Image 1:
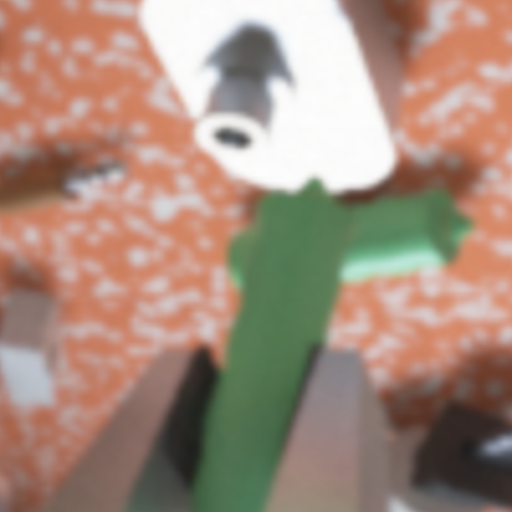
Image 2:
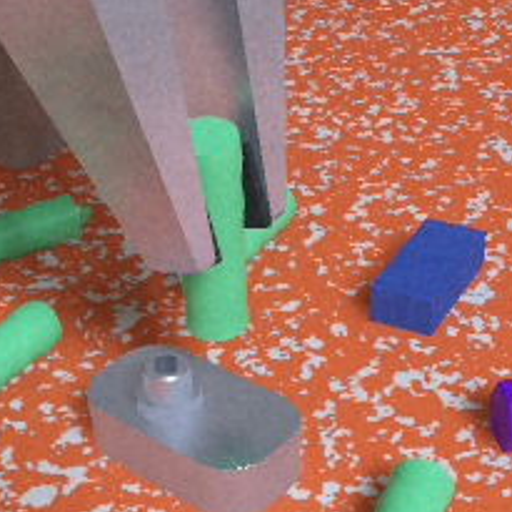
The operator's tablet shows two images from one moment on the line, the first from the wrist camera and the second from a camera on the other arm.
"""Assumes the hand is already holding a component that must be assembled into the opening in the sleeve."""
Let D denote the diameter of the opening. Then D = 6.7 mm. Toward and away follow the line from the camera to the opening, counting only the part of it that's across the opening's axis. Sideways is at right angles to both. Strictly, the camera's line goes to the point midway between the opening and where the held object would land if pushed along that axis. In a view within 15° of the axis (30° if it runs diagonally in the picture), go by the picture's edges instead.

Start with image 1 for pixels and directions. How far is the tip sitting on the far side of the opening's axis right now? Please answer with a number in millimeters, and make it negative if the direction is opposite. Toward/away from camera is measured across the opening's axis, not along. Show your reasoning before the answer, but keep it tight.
Image 1: tip at [317, 177], opening at [232, 138]
Image 2: tip at [218, 338], opening at [165, 364]
Let g be the gap along the axis, d the offset away from image 1's camera, and s the offset to the right in image 1
s ≈ 12.1 mm
In image 1 it looks 2.3 mm out along the axis: 0.85 g + 0.53 d - 0.02 s = 2.3
In image 2 it looks 4.1 mm out along the axis: 0.81 g - 0.56 d + 0.2 s = 4.1
Solving: g = 2.6 mm, d = 0.7 mm
=> 0.7

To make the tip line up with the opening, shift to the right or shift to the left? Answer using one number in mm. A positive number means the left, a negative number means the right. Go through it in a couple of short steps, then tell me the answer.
Tip at [317, 177], opening at [232, 138]
Gap along the axis ≈ 2.7 mm
Pushed straight in, it lands at [320, 159]
Its miss has a component of 90.6 px to the right
Scale that way ≈ 7.5 px/mm
Offset = 90.6 / 7.5 = 12.1 mm
=> 12.1

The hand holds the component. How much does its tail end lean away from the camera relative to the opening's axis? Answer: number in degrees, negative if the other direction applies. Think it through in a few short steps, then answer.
Tip at [317, 177]
30 mm back along its center line: [266, 397]
If it were straight, that would be at [279, 390]
The difference has a component of 10.6 px further from the camera
At about 2.92 px/mm, that's 10.6 / 2.92 = 3.6 mm
Its tail end leans asin(3.6 / 30) = 7° that way, so its tip points nearer to the camera
=> 7

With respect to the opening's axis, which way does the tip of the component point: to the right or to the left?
right
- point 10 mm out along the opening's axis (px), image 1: [216, 204]
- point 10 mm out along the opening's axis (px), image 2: [161, 324]
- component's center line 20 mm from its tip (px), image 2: [213, 262]
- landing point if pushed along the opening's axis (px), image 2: [219, 348]
